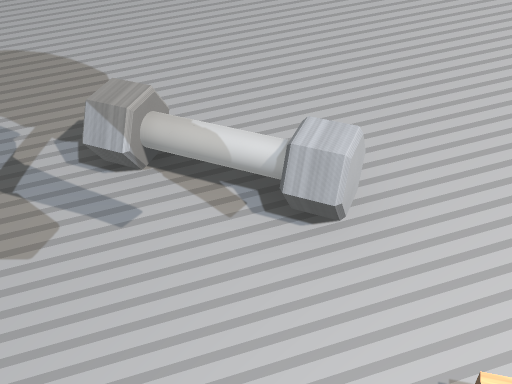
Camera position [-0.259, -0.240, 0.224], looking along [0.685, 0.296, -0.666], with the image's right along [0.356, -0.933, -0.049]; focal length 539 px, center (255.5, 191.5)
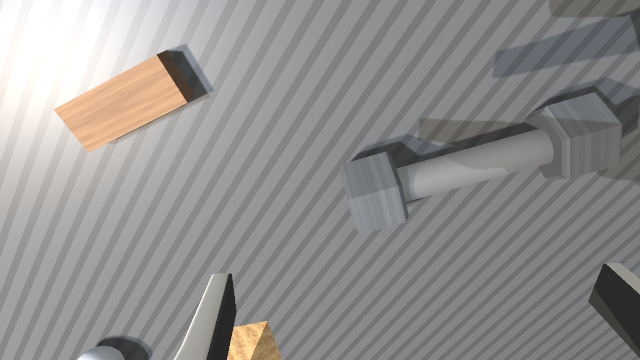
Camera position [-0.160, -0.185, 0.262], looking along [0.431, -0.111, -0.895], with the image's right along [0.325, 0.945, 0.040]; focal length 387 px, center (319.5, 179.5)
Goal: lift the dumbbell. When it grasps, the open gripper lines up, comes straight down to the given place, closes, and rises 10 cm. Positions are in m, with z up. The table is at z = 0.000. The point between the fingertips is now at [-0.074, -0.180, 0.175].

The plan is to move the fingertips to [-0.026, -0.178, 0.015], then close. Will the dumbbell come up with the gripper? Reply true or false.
false
